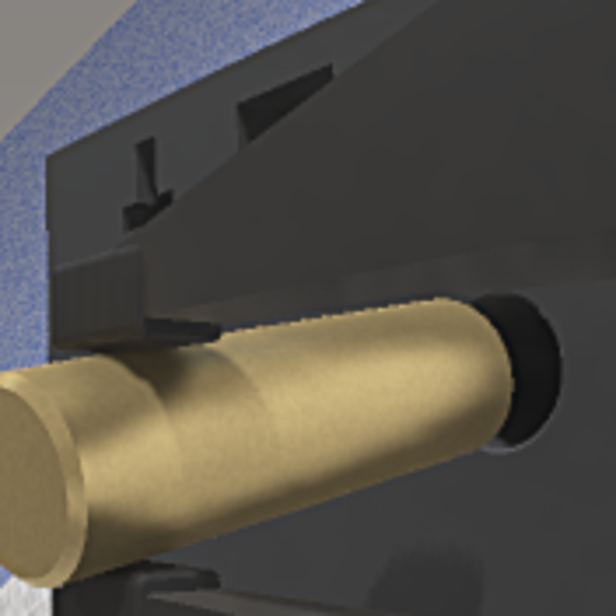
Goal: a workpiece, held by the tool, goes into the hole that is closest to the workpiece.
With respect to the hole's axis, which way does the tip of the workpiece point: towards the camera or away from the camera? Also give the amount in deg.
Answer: Away, 5°
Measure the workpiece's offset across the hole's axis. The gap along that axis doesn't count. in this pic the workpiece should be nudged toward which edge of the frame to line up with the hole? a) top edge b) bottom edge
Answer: a
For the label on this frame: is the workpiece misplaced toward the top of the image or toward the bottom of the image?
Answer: Bottom
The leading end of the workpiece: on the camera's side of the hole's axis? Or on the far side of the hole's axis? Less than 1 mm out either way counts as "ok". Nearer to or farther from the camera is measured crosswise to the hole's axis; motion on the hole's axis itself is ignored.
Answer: ok
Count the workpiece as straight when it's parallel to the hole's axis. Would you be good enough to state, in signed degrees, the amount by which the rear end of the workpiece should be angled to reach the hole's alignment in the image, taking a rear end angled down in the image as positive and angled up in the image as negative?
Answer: -11°
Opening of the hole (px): [498, 372]
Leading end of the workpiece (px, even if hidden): [452, 376]
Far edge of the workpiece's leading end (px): [398, 372]
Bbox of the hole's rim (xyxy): [441, 296, 559, 448]
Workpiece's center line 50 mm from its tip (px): [173, 444]
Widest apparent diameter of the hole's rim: 152 px
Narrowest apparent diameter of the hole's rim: 118 px
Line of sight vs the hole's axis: 37°
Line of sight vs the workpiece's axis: 36°
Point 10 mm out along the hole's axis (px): [453, 367]
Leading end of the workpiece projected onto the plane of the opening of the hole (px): [494, 380]
